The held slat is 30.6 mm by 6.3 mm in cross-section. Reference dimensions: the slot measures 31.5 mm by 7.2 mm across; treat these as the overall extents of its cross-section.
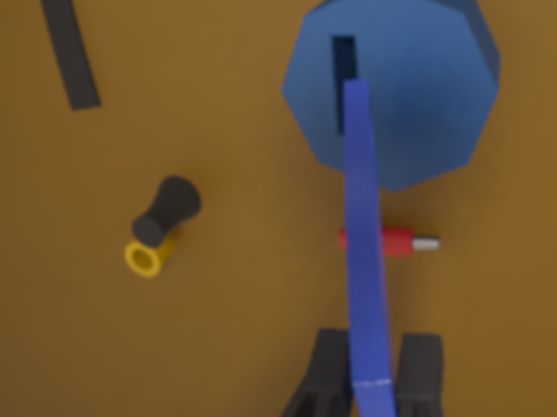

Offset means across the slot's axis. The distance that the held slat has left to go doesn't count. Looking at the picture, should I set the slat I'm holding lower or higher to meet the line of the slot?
higher

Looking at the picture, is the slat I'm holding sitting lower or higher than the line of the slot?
lower

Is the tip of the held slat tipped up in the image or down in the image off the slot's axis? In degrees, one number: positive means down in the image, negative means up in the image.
-14

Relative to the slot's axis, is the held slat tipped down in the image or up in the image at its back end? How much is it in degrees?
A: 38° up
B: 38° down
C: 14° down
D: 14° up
C

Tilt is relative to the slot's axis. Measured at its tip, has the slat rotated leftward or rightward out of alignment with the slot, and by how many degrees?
Leftward, 11°

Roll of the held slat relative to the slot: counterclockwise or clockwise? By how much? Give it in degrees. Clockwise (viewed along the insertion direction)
clockwise, 1°

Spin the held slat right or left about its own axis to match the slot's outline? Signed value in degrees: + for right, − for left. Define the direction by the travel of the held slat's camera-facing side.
-1
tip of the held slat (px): (360, 125)
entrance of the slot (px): (346, 87)
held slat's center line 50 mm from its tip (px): (366, 250)
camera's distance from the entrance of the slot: 21.5 cm
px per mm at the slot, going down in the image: 3.1
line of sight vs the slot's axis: 23°
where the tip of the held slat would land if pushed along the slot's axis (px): (371, 107)
